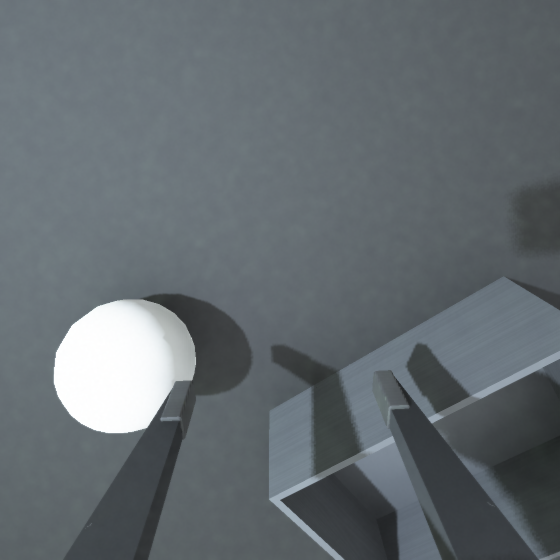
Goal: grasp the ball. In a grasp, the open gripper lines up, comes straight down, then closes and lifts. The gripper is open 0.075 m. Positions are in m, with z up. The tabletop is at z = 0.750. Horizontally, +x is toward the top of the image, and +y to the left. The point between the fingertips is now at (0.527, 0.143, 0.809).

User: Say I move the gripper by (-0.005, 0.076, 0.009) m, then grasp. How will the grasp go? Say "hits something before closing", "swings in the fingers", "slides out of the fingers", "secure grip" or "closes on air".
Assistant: closes on air

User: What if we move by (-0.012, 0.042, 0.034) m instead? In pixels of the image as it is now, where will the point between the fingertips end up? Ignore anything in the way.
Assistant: (163, 483)

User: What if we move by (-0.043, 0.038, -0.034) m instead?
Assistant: (213, 407)

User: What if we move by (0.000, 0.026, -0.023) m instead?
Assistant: (229, 354)

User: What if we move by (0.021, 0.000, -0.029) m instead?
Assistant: (282, 309)

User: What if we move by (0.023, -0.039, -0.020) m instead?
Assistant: (369, 313)

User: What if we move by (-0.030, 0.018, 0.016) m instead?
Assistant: (241, 469)
